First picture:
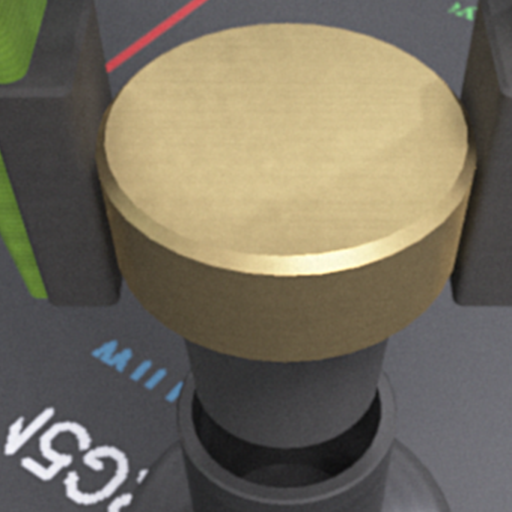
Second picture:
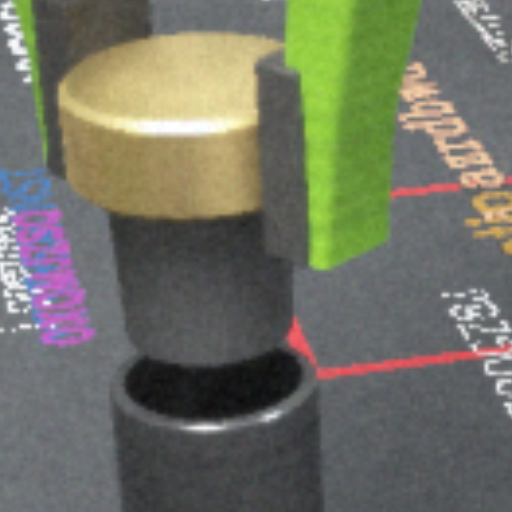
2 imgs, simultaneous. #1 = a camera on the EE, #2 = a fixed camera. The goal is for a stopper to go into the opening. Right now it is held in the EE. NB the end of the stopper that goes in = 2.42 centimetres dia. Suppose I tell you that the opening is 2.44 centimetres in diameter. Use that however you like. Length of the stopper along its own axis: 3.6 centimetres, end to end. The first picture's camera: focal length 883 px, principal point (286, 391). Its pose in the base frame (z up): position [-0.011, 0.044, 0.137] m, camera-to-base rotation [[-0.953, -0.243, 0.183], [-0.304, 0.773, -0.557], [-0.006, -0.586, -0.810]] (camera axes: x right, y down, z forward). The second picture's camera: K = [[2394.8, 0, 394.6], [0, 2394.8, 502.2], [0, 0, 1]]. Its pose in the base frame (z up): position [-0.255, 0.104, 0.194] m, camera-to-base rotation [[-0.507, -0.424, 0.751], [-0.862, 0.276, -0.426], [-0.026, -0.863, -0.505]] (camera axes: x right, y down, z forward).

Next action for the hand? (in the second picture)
It's lined up and straight, so slide it straight in.

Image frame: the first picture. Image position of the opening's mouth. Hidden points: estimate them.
(286, 405)

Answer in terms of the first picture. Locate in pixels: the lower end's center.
(286, 369)

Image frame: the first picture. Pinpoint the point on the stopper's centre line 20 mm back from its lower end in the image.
(286, 252)

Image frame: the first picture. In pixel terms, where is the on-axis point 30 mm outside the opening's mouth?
(284, 234)

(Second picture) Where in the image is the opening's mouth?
(213, 377)

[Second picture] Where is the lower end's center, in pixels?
(209, 327)

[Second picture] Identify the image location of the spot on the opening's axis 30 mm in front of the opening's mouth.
(198, 172)

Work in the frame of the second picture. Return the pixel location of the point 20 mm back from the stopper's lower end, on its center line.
(199, 189)

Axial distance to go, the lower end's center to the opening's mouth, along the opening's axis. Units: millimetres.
7.6 mm

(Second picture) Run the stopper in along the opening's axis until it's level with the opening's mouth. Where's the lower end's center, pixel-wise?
(213, 377)

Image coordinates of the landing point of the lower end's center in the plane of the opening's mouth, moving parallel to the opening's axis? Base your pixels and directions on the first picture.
(286, 405)

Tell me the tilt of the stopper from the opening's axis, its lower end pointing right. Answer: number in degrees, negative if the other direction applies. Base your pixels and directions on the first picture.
-0.3
